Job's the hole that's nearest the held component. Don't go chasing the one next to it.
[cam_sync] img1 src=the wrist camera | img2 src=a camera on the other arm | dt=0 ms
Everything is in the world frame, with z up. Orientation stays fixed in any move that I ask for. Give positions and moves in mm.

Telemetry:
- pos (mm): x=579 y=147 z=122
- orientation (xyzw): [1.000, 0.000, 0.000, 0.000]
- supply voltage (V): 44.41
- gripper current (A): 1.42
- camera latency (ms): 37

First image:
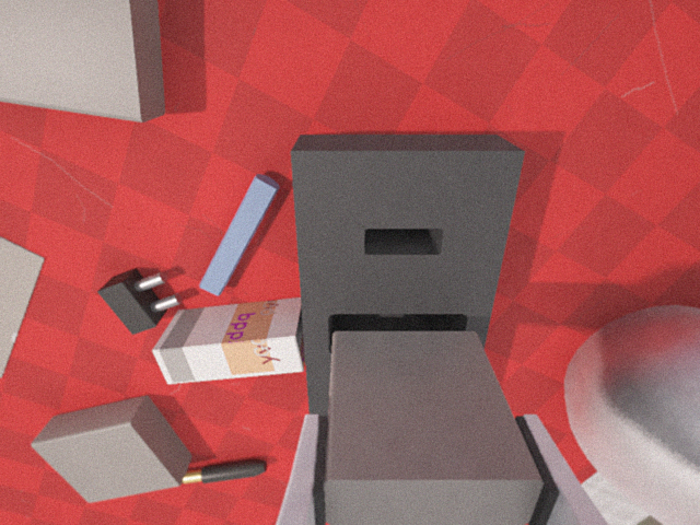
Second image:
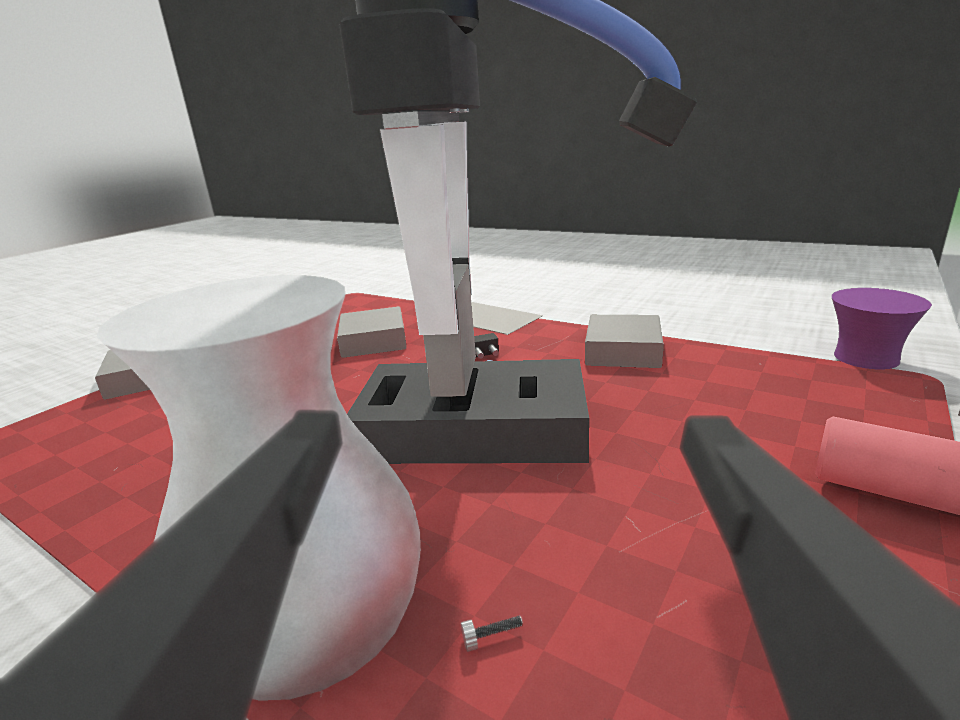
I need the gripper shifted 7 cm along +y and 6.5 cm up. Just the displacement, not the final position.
x=0 y=70 z=65
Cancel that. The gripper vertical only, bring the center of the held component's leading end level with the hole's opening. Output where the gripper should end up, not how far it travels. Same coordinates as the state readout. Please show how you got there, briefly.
Now at x=579 y=147 z=122
Move by x=0 y=0 z=-10
x: 579 + 0 = 579
y: 147 + 0 = 147
z: 122 - 10 = 112
=> x=579 y=147 z=112
